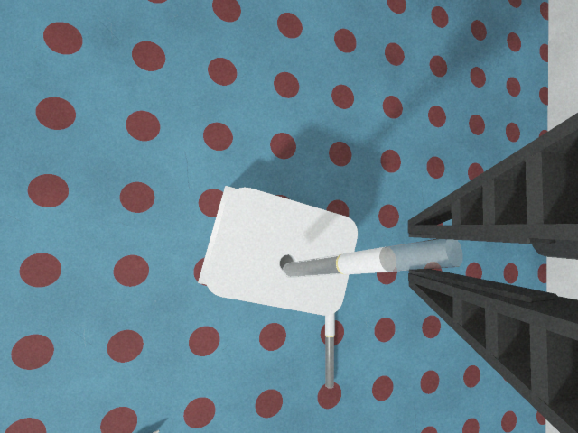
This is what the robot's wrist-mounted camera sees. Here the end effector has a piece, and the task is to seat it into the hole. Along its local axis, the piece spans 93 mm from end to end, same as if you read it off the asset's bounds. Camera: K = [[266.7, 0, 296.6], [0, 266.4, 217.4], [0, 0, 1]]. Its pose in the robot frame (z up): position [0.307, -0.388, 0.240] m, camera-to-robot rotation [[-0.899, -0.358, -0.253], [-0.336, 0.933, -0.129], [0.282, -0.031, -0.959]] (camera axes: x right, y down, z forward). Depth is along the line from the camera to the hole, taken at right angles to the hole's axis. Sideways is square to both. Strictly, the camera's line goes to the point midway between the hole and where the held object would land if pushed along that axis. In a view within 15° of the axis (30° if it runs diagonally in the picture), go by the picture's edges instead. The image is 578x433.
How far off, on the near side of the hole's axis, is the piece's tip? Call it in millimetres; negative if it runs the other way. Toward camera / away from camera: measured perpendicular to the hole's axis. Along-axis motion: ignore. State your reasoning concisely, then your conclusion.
Tip at (288, 270), hole at (288, 263)
Gap along the axis ≈ 17.8 mm
Pushed straight in, it lands at (281, 265)
Its miss has a component of 4.2 px to the near side
Scale that way ≈ 1.52 px/mm
Offset = 4.2 / 1.52 = 2.8 mm
Answer: 2.8

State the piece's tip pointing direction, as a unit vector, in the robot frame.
[0.19, 0.27, -0.94]

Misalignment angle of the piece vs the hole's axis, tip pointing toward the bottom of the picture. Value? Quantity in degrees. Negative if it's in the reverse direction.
18

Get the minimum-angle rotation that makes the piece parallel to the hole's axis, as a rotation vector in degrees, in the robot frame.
[-16, 11, 0]

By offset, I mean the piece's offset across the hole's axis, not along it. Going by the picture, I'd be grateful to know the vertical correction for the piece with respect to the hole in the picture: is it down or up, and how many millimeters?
Up, 3.5 mm

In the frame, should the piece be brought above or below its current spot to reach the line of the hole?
Above

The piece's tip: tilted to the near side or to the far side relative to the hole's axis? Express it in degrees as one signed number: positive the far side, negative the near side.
-8

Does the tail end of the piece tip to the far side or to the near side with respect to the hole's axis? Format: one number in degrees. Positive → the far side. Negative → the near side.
8

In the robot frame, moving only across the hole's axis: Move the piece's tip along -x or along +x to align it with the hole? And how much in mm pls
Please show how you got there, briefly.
Move toward the bottom of the picture ≈ -3.5 mm, along [0.18, 0.98, 0.00]
Move to the far side ≈ 2.8 mm, along [-0.98, 0.18, 0.00]
x: -3.5 × 0.18 + 2.8 × -0.98 = -3.4 mm
Answer: 3.4 mm -x

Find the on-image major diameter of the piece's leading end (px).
14

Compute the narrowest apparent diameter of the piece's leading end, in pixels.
12

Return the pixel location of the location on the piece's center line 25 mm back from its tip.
(314, 267)

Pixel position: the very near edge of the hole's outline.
(281, 259)

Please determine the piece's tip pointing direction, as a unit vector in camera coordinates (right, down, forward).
[-0.53, 0.22, 0.82]

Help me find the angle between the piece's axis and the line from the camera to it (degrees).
30

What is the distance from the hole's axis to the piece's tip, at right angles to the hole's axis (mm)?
4.5
